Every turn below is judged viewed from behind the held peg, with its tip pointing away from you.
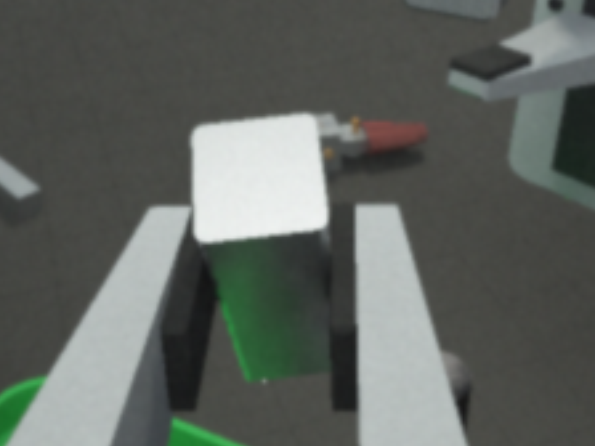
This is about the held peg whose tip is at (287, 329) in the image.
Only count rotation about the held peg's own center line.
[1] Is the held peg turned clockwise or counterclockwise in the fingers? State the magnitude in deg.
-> counterclockwise, 6.6°

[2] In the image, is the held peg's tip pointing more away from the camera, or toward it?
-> away

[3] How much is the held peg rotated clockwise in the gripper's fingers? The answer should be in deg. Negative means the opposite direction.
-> -6.6
